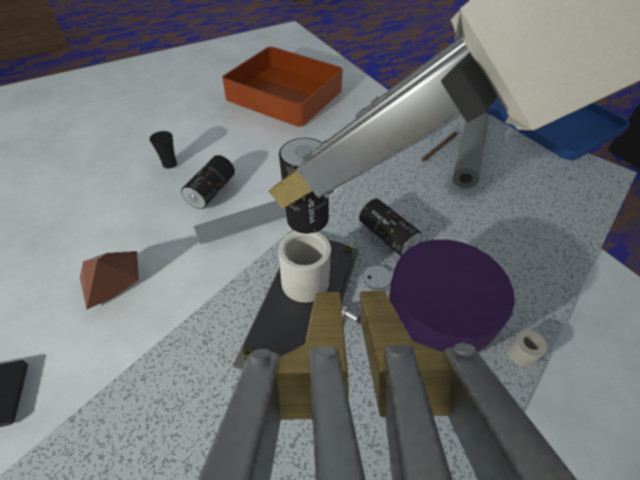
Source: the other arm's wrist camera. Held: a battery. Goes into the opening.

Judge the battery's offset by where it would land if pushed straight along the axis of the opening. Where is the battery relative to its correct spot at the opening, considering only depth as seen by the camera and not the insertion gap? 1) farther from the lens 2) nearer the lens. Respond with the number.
2
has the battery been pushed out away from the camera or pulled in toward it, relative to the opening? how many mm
pulled in toward the camera, 6.2 mm
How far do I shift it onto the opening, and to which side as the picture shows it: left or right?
2.3 mm to the left
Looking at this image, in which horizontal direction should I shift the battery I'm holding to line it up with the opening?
To the left.
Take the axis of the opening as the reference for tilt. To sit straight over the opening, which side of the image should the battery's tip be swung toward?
Left
